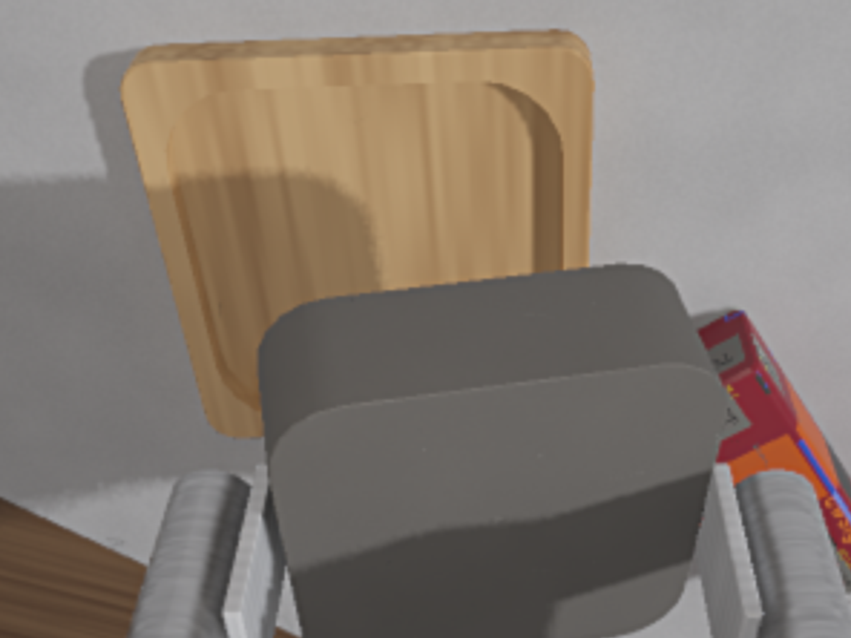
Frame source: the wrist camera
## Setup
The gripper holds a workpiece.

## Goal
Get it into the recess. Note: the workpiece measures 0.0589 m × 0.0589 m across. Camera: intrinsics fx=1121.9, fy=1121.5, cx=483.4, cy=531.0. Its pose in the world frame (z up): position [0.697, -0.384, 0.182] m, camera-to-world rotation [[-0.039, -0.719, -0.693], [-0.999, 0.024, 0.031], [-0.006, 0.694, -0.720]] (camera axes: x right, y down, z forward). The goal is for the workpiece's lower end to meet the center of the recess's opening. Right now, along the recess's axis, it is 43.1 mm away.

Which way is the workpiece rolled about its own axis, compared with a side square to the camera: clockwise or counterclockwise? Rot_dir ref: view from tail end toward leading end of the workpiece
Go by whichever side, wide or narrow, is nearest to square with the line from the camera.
Clockwise
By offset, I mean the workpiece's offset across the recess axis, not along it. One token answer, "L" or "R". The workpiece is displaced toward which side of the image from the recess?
R
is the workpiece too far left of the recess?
no
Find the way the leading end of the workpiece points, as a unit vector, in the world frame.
[0.12, 0.19, -0.97]
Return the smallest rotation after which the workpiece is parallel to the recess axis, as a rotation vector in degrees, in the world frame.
[-11, 7, 0]
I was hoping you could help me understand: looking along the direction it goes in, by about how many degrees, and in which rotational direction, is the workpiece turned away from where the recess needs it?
2° clockwise
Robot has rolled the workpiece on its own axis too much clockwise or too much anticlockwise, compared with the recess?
clockwise
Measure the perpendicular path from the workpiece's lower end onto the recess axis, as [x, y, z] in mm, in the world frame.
[3.4, 17.4, 0.0]
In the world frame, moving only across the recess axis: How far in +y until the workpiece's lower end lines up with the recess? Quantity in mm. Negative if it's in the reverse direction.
17.4
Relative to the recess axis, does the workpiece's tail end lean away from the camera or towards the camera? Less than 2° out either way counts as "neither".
Away
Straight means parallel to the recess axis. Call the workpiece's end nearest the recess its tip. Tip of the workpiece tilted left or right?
Left
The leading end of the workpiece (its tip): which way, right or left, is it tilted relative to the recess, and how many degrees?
Left, 12°
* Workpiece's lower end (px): (474, 437)
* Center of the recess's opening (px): (377, 270)
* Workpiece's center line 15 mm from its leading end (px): (493, 512)
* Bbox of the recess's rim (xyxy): [147, 78, 565, 421]
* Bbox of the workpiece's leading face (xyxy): [244, 253, 691, 584]
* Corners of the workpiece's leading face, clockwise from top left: (244, 306), (691, 253), (640, 533), (300, 584)
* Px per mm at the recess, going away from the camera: 5.0
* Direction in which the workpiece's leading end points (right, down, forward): [-0.19, -0.76, 0.62]
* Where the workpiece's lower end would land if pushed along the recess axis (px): (477, 284)
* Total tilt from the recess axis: 13°
